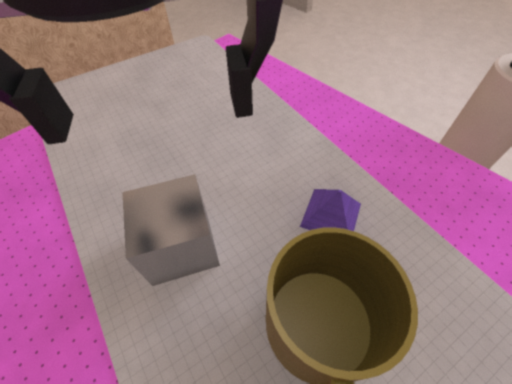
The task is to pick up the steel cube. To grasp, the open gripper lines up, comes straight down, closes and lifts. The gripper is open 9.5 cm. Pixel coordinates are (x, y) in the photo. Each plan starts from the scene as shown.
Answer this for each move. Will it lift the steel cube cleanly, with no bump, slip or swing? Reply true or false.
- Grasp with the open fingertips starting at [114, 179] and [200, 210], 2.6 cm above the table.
false
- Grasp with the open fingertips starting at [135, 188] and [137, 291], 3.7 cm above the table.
false
